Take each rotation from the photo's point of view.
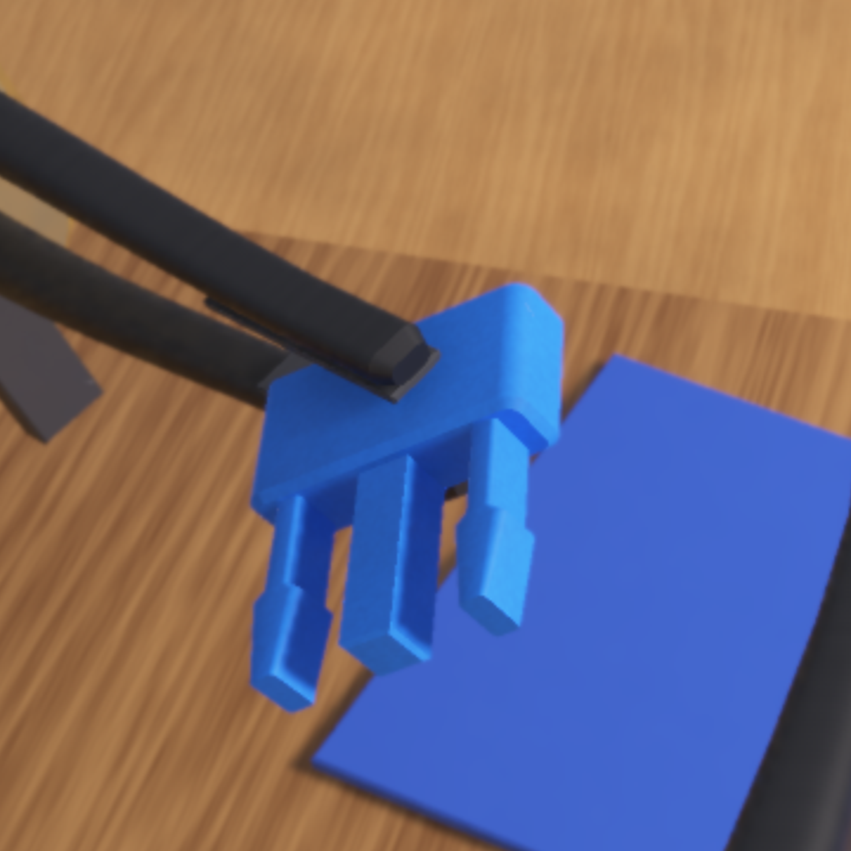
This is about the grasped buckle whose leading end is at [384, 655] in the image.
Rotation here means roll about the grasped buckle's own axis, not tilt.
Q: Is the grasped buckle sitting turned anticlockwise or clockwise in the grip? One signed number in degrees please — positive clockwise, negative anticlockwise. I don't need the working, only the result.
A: -15

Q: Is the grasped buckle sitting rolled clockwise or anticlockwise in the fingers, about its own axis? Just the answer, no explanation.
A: anticlockwise
